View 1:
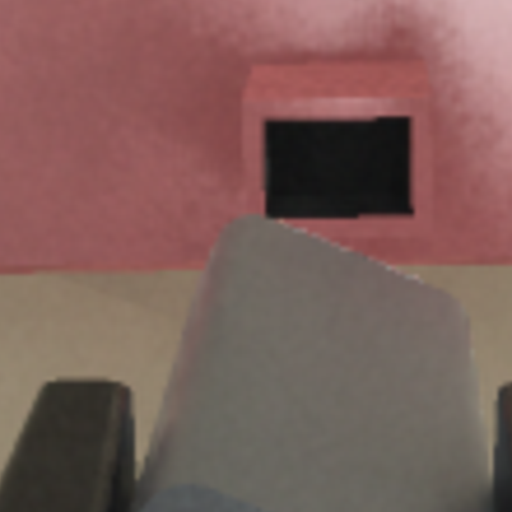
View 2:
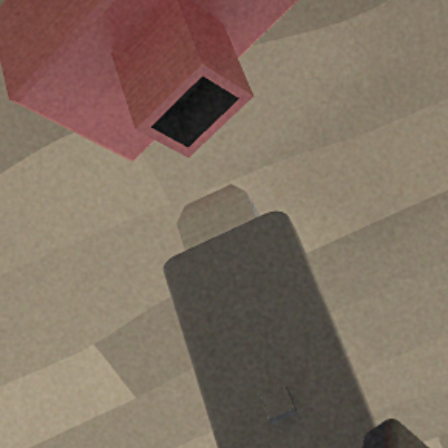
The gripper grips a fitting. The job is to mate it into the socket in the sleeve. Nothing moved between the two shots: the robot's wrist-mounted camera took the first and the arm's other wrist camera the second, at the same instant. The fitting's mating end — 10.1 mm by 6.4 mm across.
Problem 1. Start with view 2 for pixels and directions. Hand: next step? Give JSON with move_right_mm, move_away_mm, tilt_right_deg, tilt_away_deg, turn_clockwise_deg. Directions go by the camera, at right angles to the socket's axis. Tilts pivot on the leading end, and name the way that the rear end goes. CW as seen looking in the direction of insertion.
{"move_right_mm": 1.9, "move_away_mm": 3.3, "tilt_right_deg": 0, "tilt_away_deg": 0, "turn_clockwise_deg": -24}
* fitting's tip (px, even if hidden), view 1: (333, 281)
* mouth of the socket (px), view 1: (337, 168)
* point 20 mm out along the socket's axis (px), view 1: (333, 223)
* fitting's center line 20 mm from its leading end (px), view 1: (328, 359)
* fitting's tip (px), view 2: (213, 204)
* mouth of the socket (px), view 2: (195, 112)
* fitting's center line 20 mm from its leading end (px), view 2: (254, 317)
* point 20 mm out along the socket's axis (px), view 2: (230, 208)
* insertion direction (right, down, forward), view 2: [-0.32, -0.74, 0.59]
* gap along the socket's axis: 21 mm
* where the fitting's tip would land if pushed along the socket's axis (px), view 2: (176, 101)
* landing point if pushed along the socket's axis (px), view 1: (338, 216)
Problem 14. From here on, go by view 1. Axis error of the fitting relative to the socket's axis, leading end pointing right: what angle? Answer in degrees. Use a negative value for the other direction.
0
